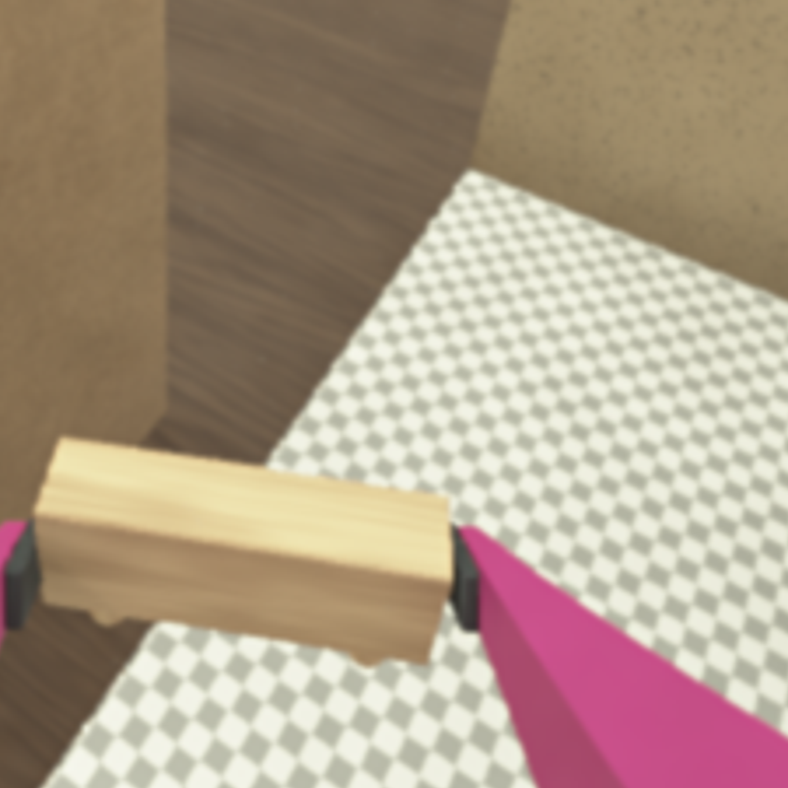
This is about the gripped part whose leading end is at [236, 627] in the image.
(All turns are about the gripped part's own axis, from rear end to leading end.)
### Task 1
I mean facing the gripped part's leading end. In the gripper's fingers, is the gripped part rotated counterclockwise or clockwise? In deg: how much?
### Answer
counterclockwise, 7.8 degrees
